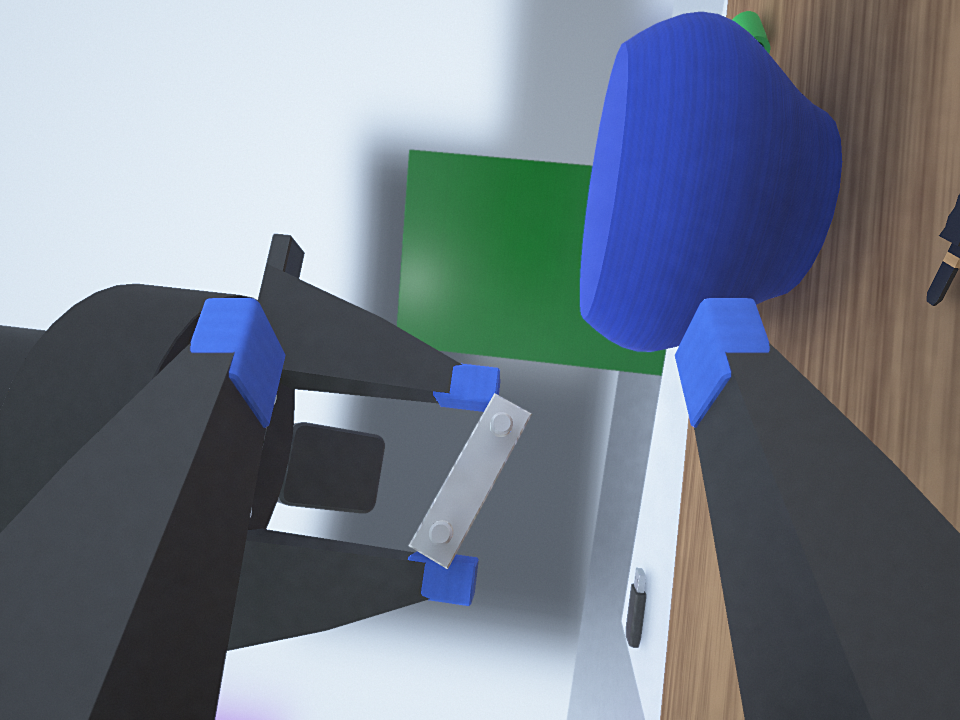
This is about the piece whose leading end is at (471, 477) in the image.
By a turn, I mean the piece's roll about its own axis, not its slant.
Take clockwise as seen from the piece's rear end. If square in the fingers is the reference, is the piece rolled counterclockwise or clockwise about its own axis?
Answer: counterclockwise
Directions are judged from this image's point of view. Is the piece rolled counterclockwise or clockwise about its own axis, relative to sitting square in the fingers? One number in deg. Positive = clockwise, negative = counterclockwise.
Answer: 22
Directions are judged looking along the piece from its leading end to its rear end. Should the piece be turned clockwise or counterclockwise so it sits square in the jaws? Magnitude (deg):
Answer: counterclockwise, 22 deg
